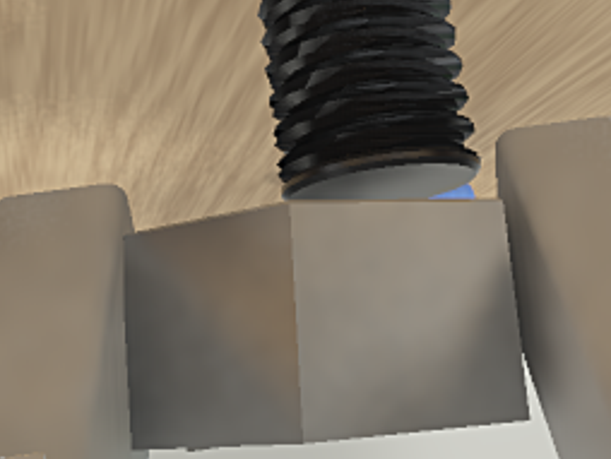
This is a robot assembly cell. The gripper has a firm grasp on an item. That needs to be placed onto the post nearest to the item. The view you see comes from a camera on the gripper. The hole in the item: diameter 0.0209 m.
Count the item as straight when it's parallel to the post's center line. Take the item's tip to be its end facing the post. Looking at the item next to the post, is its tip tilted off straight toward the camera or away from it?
Its tip is tilted off toward the camera.
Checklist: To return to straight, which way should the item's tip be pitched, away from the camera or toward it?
The tip should be pitched 2.2° away from the camera.
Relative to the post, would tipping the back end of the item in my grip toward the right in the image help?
Yes
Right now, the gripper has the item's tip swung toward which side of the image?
Right
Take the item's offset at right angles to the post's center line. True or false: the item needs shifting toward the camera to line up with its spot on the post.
False
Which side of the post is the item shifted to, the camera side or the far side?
The camera side, 3 mm.
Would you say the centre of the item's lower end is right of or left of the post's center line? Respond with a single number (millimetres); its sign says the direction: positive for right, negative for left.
-6
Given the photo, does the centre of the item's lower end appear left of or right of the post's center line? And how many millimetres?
6 mm left
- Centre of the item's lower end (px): (325, 229)
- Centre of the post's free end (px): (382, 189)
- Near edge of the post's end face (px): (381, 167)
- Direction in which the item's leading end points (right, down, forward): [-0.07, -0.94, 0.34]
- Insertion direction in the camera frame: [-0.14, -0.92, 0.38]
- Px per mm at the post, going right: 10.5
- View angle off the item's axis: 82.5°
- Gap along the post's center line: 3 mm
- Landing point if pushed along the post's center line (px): (321, 191)
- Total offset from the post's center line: 6 mm
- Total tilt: 4.2°
